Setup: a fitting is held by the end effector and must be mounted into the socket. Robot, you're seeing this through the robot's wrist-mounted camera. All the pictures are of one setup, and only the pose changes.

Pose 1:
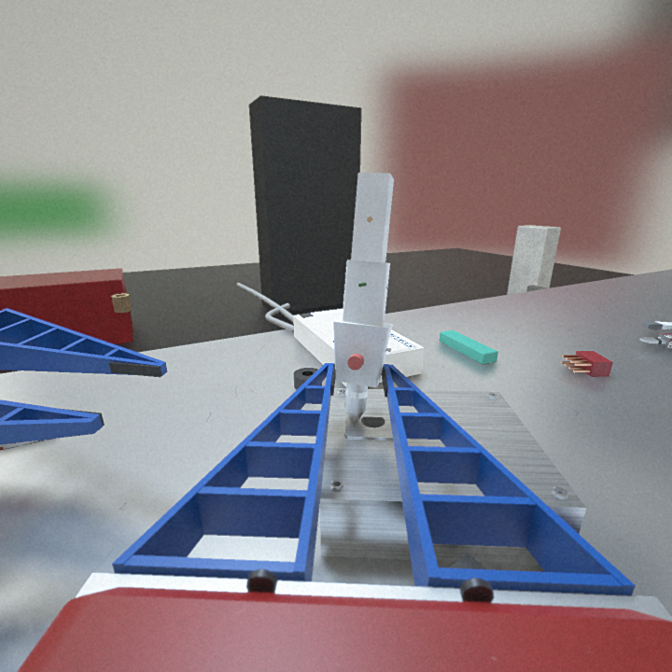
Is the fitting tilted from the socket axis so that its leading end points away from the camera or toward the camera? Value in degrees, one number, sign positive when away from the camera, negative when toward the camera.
-9
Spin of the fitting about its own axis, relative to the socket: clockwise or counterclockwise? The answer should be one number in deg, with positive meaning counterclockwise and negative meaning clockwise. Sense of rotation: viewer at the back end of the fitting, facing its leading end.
-14
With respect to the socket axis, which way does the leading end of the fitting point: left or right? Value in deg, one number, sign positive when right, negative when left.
-4

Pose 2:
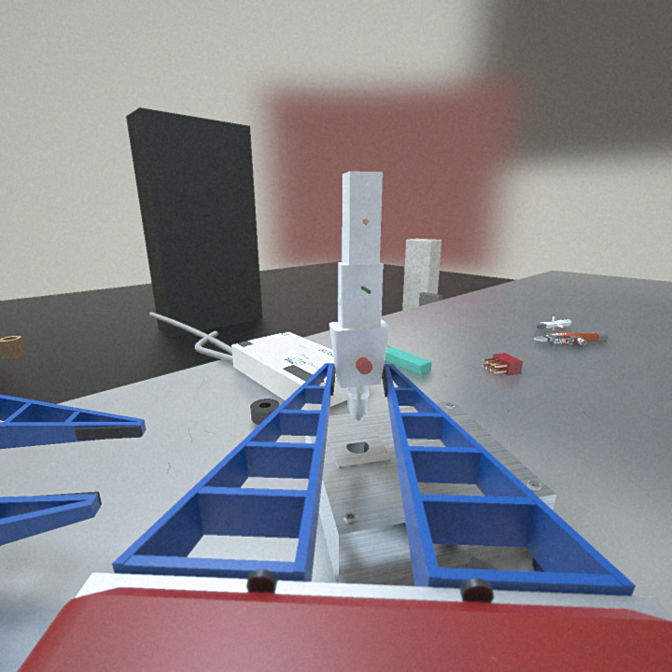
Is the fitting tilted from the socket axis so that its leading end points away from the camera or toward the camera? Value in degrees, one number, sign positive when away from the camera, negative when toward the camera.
0
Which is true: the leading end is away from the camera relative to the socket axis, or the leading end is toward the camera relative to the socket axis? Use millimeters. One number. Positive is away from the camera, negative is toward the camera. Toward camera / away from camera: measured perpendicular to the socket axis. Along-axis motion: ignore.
1
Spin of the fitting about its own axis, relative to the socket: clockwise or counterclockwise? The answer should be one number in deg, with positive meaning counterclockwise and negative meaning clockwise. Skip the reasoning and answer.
0
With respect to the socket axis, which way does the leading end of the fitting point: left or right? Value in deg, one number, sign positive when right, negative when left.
0

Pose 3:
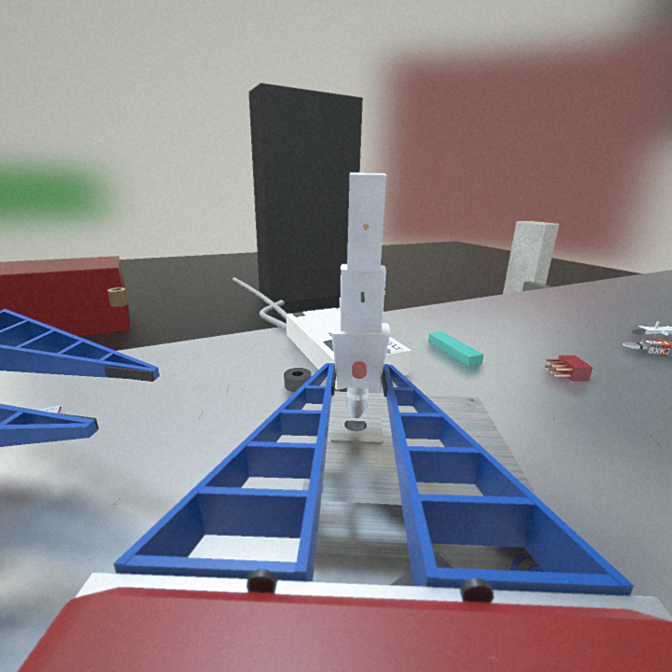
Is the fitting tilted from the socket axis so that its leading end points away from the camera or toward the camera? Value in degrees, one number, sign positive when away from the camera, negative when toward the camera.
4
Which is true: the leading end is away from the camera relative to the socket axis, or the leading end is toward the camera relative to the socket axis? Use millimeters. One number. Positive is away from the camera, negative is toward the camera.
-1
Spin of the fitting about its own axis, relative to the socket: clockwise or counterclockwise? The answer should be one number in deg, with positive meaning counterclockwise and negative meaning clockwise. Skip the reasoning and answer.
0
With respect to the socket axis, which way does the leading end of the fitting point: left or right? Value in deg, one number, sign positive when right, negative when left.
0

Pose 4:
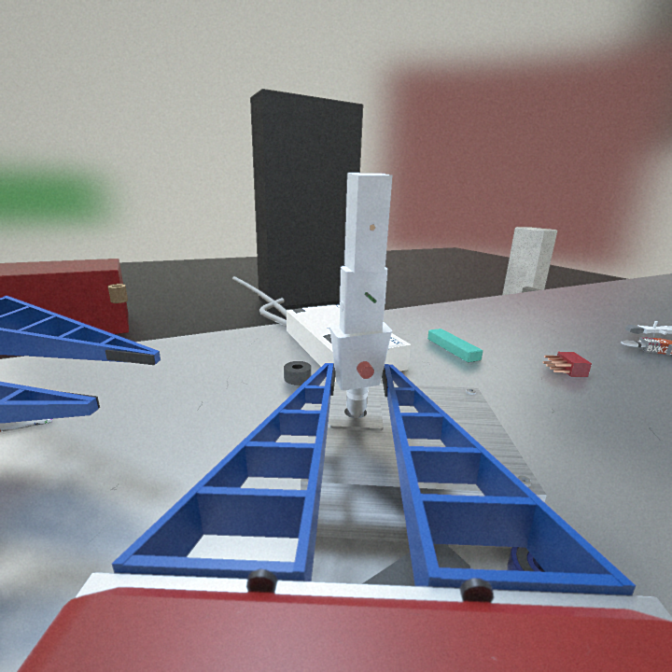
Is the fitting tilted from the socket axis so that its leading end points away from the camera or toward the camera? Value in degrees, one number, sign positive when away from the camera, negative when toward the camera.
5
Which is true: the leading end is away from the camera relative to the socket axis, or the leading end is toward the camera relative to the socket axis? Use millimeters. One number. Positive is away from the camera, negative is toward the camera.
-3
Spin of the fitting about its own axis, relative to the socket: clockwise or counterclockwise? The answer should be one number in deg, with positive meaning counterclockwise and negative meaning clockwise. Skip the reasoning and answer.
20
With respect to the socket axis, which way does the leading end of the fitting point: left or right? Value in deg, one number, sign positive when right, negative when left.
0
